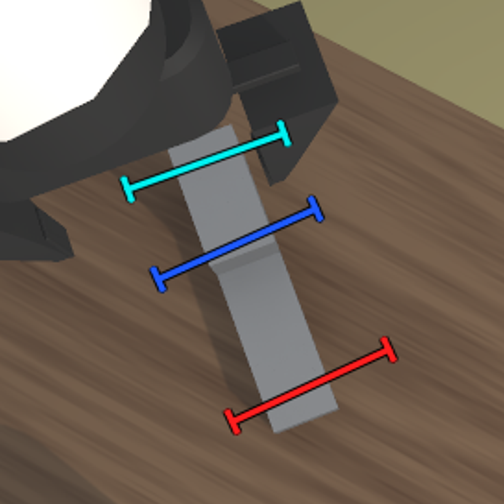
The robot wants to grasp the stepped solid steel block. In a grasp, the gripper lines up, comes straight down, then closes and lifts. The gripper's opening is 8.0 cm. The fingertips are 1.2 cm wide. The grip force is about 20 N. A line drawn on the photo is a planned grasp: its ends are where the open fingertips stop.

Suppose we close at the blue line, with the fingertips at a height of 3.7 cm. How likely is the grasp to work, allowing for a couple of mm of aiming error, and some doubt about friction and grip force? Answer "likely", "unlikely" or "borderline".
likely
